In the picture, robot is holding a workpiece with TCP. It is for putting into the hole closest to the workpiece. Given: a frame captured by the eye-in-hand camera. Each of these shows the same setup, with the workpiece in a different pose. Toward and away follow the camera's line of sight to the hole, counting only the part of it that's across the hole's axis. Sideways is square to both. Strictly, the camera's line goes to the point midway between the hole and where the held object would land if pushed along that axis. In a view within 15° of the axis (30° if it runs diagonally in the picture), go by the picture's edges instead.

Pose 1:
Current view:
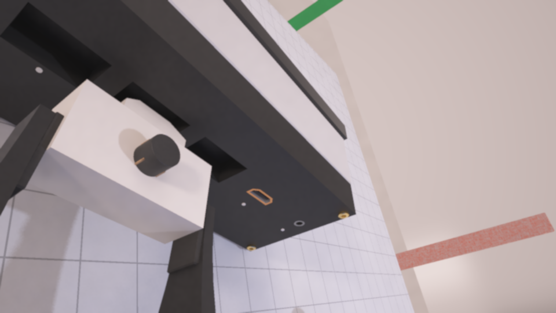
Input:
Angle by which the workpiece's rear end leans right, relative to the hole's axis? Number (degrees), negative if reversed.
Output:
0

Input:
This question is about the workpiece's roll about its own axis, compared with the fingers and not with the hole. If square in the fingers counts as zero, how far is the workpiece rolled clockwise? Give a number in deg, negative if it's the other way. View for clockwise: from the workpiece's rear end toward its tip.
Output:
0

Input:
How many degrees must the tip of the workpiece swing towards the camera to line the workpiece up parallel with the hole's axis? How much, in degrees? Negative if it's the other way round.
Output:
0
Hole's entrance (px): (147, 115)
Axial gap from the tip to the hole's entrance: 0.9 mm

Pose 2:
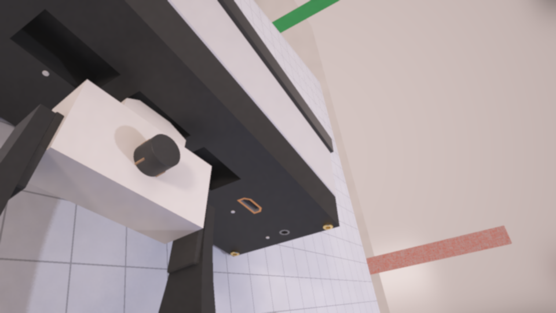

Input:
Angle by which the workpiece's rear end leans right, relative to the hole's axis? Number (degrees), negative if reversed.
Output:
0

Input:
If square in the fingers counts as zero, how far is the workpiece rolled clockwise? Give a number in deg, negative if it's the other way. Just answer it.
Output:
0

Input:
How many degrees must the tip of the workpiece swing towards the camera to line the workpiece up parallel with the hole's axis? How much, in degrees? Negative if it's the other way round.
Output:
0
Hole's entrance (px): (149, 123)
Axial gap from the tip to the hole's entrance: 0.1 mm

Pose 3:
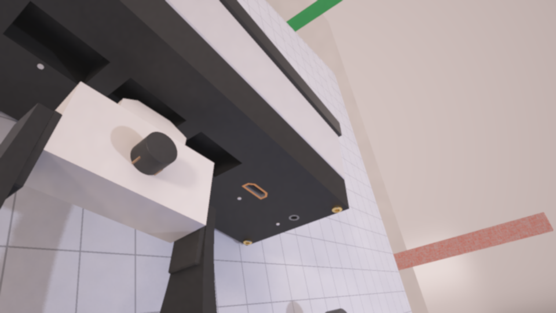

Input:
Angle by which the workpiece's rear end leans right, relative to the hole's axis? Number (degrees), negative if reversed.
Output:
0

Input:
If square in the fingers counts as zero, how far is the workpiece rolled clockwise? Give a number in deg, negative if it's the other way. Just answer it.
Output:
-5

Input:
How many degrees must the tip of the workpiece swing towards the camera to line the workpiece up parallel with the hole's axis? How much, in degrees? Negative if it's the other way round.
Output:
0
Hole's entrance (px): (145, 110)
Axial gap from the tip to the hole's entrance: 6.2 mm

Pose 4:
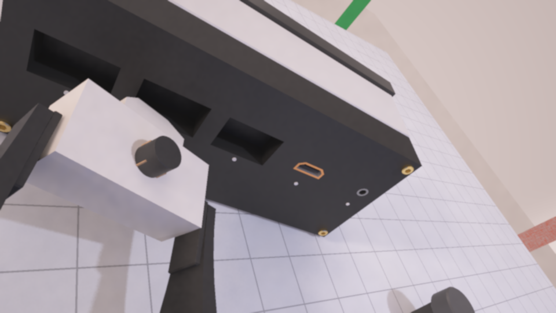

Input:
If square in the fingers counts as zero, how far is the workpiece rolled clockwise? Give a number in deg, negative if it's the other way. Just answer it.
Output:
+3

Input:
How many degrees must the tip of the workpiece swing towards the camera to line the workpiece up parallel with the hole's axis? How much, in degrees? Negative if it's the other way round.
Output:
-6
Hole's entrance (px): (170, 110)
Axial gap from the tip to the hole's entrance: 5.2 mm

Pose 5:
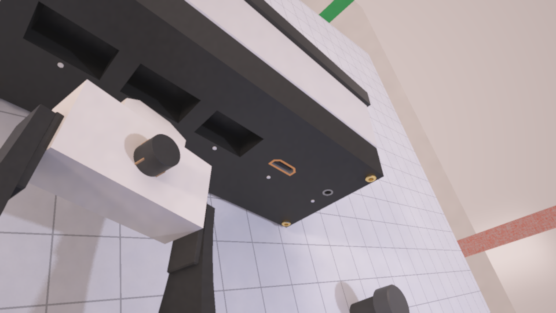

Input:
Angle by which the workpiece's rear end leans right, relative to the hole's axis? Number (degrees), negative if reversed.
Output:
0

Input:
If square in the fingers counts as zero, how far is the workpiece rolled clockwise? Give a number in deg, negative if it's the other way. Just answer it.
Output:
0

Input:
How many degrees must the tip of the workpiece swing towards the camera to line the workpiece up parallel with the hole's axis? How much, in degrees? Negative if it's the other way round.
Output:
0
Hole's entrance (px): (160, 95)
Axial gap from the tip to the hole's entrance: 14.9 mm
